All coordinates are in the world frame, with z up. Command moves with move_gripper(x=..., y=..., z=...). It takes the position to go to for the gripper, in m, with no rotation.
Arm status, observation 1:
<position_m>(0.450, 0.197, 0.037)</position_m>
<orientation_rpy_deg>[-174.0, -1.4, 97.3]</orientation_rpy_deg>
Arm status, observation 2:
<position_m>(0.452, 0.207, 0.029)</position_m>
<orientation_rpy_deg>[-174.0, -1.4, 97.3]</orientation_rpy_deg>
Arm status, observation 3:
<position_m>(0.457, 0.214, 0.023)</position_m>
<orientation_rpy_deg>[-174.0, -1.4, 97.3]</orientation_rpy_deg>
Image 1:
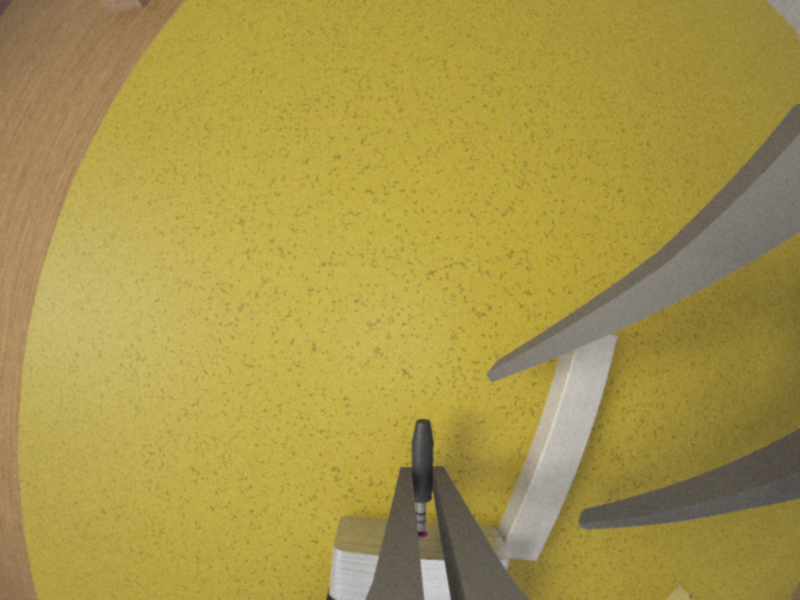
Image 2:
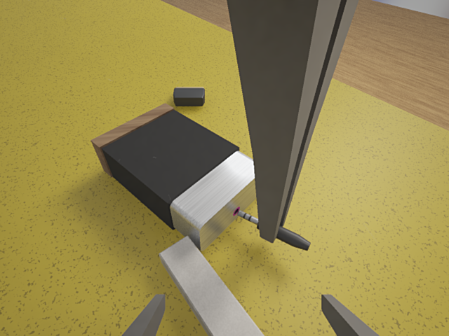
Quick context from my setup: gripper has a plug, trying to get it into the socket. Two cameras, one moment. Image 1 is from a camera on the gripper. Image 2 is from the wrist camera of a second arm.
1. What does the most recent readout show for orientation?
[-174.0, -1.4, 97.3]
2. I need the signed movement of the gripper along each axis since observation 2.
(0.005, 0.007, -0.006)
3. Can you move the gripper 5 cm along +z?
move_gripper(x=0.457, y=0.214, z=0.073)
